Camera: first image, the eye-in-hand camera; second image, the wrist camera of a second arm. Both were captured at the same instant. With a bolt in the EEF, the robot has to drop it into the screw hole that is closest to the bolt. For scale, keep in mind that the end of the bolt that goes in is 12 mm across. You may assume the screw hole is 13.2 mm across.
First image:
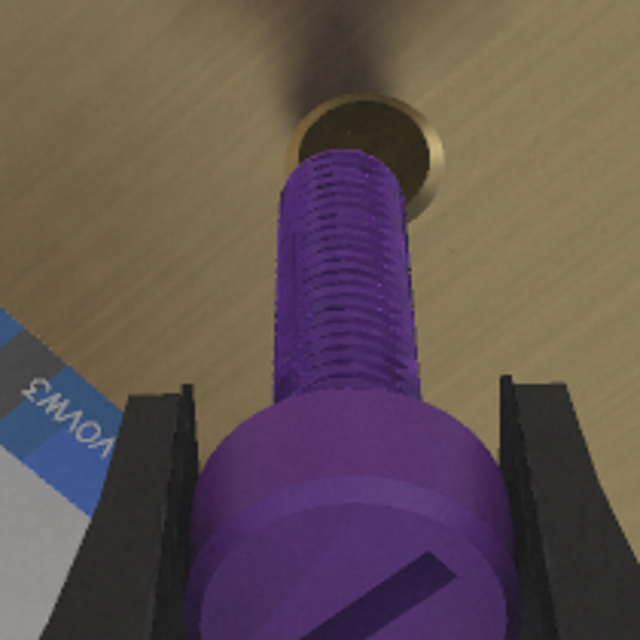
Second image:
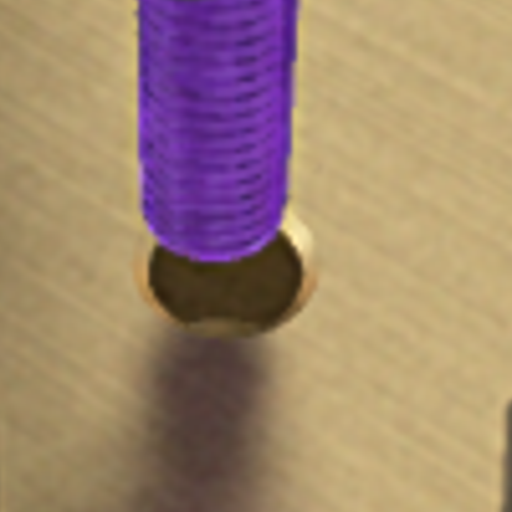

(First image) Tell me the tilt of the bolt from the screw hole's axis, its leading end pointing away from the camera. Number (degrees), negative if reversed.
0

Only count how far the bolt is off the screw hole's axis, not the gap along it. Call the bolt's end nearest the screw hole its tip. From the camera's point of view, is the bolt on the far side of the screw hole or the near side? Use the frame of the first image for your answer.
The near side

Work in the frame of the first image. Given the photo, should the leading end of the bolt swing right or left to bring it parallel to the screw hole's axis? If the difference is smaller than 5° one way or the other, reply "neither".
neither
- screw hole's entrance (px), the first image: (364, 165)
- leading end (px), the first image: (341, 202)
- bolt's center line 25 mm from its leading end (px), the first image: (345, 347)
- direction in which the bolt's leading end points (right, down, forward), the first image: [-0.01, -0.52, 0.85]
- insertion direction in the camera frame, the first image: [-0.01, -0.52, 0.85]
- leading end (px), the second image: (213, 207)
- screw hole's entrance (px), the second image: (225, 263)
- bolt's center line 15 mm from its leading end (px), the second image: (216, 80)
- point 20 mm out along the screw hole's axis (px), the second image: (230, 104)
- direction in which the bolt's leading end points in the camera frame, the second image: [-0.02, 0.63, 0.78]
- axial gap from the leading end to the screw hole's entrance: 10.6 mm
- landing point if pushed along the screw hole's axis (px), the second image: (212, 288)
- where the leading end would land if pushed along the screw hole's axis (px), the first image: (340, 151)

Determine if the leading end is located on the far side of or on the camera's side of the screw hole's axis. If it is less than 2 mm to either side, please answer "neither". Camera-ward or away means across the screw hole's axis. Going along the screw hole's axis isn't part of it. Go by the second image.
camera's side
